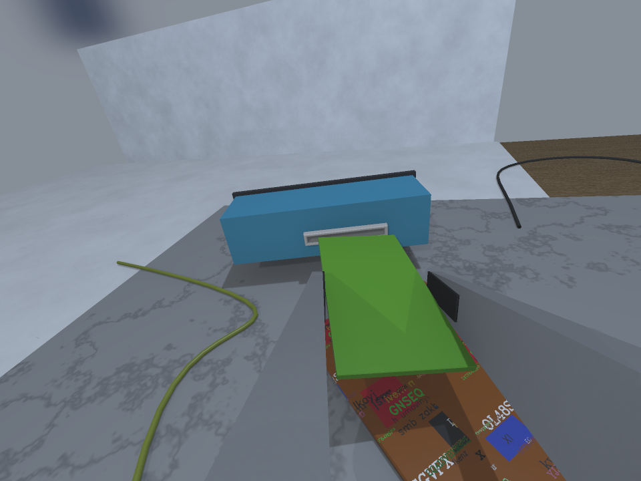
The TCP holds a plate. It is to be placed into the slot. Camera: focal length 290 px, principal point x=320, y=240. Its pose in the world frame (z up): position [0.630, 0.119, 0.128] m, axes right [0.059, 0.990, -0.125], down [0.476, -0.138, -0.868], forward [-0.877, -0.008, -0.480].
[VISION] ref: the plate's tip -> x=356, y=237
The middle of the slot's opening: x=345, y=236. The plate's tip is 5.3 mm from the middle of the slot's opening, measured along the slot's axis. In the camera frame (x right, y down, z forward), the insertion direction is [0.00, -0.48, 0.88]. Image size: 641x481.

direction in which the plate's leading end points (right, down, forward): [-0.07, -0.48, 0.87]
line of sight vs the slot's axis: 29 deg
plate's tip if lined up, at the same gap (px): x=346, y=240
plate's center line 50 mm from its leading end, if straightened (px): x=367, y=286
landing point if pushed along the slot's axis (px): x=355, y=233
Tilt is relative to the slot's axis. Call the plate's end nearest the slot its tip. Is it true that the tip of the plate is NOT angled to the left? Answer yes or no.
no
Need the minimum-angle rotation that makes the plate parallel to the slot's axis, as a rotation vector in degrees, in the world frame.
[0, 0, -4]
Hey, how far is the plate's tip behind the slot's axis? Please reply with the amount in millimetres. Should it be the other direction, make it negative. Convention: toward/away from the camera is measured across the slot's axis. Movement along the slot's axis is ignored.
-0.3
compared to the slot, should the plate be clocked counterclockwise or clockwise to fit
counterclockwise
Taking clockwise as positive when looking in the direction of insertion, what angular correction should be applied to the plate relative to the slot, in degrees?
-7°
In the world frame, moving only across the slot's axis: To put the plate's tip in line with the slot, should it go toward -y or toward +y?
-y
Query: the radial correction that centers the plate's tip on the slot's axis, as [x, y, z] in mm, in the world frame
[-0.4, -6.5, -1.0]
